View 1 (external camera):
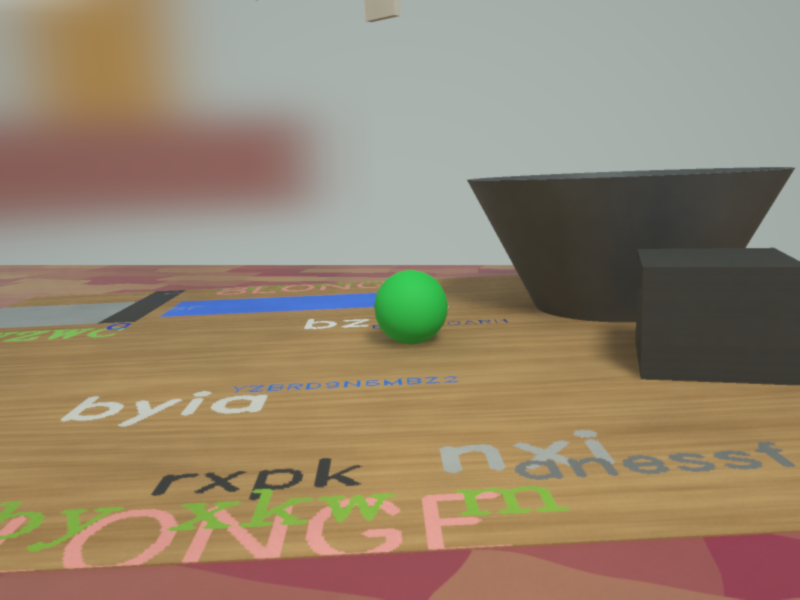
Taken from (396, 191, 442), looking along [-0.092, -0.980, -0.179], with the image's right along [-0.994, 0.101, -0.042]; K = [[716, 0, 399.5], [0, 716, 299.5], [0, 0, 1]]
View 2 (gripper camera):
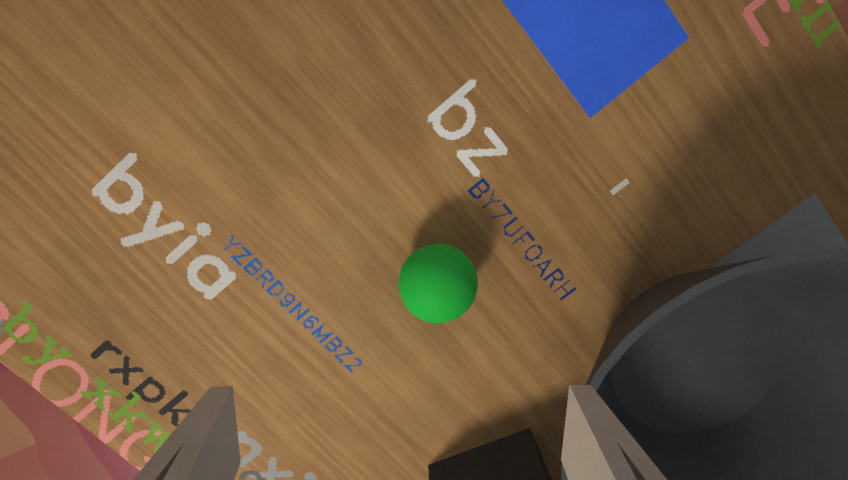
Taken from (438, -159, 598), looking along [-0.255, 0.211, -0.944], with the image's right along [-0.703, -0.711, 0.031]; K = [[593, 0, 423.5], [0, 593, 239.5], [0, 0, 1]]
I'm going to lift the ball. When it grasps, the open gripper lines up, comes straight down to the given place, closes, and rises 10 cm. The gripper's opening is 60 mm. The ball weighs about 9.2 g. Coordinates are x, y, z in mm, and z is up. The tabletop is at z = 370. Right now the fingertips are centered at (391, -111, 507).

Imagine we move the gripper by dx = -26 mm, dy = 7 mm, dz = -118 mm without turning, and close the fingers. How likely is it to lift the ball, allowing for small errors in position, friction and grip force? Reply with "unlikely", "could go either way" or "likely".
could go either way
